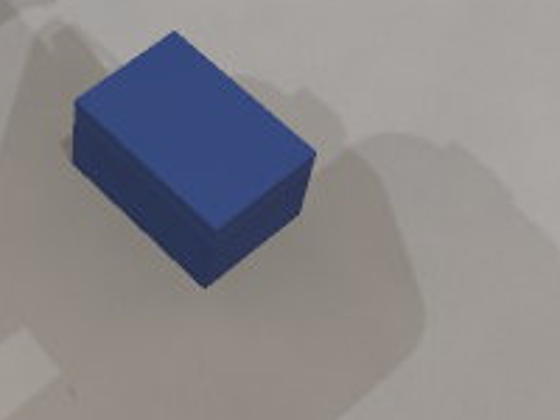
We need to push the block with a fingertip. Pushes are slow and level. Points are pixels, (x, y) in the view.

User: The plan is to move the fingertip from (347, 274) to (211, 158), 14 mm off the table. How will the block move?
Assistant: It slides along with almost no turn.
